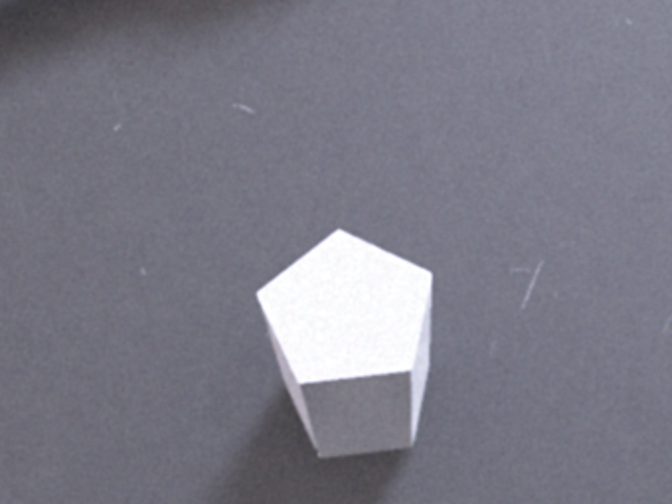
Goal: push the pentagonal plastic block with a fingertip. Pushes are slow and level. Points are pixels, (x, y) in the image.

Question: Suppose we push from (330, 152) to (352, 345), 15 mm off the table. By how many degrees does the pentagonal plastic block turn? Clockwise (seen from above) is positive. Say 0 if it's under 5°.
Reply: 0
